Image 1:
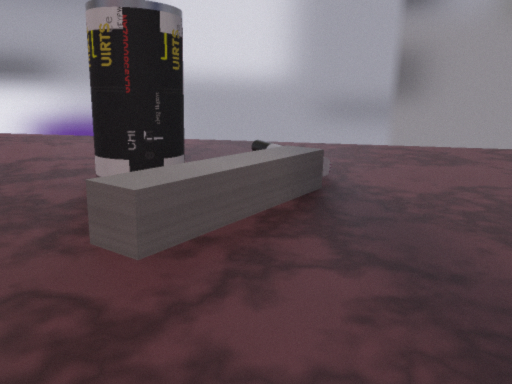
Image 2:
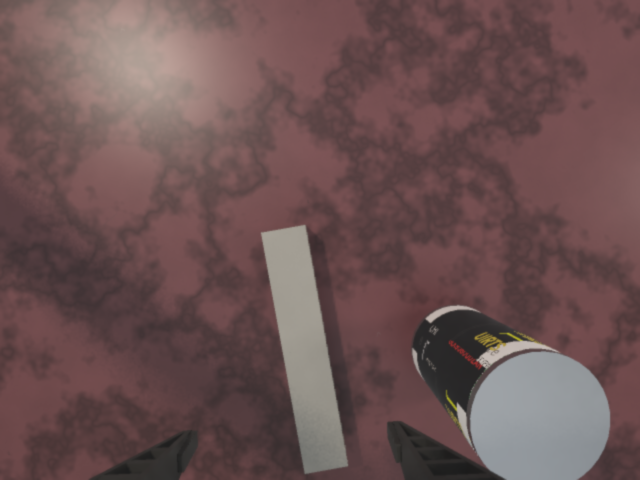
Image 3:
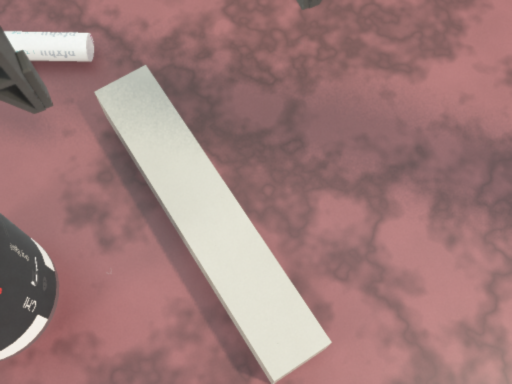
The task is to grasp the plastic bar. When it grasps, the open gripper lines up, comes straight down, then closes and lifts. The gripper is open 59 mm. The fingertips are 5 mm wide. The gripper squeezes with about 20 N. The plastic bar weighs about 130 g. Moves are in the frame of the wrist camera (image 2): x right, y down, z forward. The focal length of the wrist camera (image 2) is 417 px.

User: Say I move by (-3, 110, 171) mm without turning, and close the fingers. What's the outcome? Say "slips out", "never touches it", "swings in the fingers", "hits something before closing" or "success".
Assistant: never touches it
